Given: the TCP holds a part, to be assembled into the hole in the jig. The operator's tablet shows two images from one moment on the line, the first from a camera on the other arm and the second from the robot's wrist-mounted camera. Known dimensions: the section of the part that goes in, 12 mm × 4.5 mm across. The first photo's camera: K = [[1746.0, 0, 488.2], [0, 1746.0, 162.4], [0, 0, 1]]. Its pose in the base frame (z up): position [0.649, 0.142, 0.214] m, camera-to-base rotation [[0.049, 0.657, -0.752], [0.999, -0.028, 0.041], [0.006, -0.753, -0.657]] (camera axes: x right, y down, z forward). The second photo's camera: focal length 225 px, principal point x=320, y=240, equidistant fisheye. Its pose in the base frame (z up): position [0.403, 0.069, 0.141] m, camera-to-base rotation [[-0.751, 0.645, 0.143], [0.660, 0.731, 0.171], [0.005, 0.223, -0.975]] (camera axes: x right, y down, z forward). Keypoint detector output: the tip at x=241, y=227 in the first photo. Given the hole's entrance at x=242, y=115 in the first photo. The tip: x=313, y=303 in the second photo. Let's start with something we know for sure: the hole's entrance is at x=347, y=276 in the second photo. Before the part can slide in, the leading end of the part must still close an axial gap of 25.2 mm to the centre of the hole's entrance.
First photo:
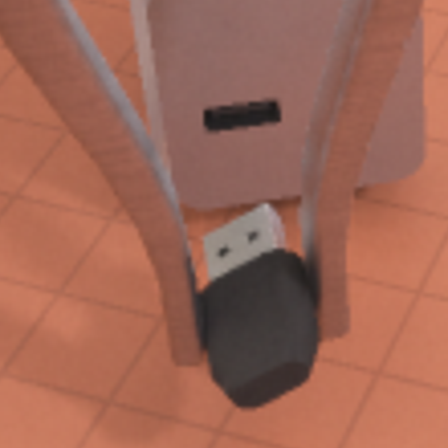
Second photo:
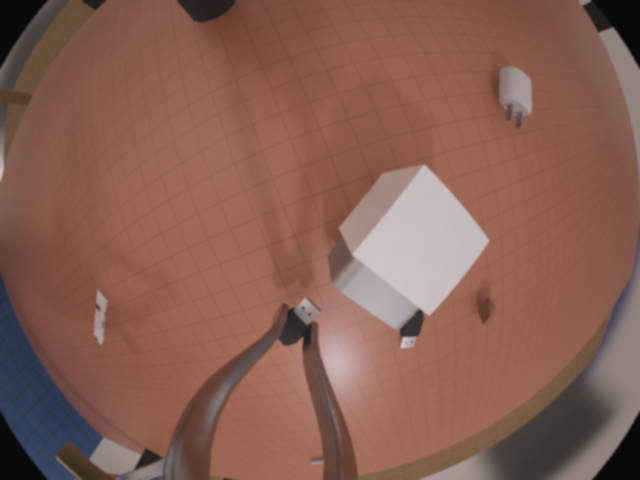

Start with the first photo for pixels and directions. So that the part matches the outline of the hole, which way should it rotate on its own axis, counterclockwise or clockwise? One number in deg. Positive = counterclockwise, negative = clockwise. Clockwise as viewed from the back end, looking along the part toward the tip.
-26.4
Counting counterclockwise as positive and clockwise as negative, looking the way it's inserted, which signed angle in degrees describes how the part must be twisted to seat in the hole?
-26.4°
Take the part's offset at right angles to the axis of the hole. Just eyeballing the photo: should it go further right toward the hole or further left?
It should go further right.
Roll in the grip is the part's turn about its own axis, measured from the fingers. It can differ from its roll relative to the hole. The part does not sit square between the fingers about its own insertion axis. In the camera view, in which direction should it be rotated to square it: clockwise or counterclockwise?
Clockwise
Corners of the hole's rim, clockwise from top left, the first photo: x=202, y=109, x=279, y=98, x=281, y=122, x=205, y=133
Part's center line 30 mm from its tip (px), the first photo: x=267, y=366
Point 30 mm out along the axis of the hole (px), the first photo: x=266, y=236
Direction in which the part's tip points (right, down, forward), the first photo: [-0.23, -0.64, 0.73]
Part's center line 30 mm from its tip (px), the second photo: x=284, y=335
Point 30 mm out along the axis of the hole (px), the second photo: x=313, y=314
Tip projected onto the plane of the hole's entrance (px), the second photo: x=342, y=271
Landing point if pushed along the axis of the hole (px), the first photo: x=222, y=127
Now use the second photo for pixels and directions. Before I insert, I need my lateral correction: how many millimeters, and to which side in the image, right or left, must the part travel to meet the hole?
3.8 mm, right
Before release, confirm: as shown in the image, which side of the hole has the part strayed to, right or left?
Left
